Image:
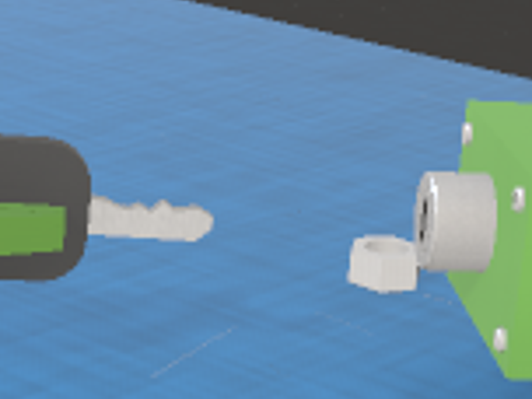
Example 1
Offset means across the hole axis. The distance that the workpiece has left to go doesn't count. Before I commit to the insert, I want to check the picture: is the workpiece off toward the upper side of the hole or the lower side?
It's off toward the lower side in the picture.
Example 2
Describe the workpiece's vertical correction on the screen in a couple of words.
Move it up
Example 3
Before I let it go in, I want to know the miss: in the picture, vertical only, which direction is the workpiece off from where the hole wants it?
Down
